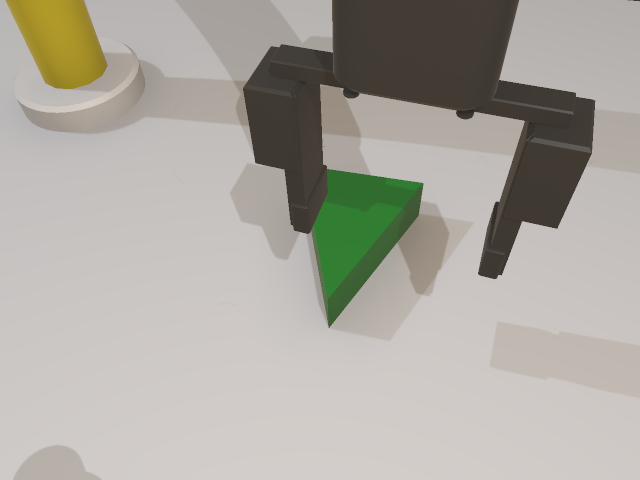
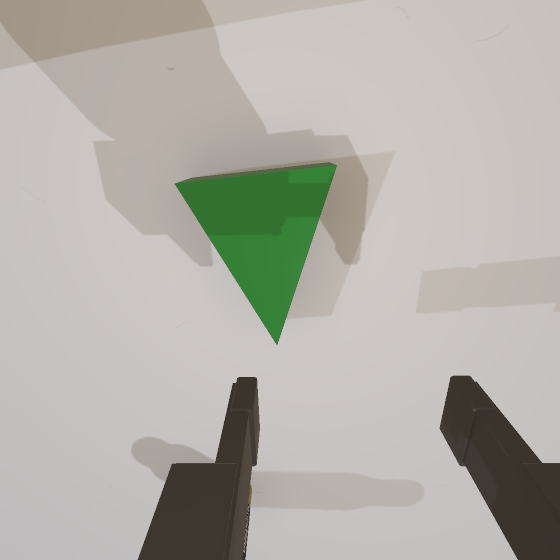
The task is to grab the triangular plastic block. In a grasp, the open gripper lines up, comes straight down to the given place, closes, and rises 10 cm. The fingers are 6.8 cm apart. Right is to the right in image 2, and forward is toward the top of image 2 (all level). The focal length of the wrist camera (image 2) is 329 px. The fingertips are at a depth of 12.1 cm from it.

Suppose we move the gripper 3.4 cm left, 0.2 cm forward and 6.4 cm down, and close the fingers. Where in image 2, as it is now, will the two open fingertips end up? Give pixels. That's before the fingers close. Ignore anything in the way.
(206, 315) and (329, 314)

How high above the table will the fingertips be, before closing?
1.5 cm

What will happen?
It's held firmly, and lifts cleanly.
